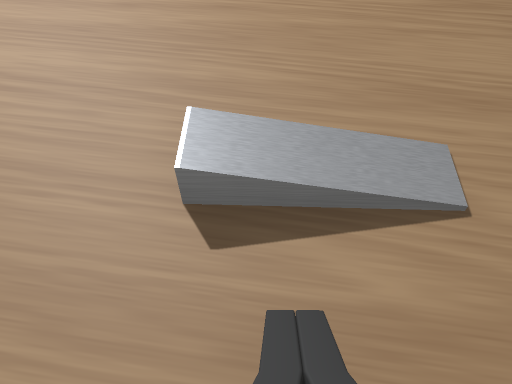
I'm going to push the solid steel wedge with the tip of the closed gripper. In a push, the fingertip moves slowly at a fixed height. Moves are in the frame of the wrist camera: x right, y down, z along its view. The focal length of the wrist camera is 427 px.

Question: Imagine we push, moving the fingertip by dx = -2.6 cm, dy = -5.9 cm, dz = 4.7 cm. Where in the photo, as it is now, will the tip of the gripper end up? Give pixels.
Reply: (221, 150)

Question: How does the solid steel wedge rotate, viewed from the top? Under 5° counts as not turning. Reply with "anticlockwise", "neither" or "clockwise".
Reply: clockwise
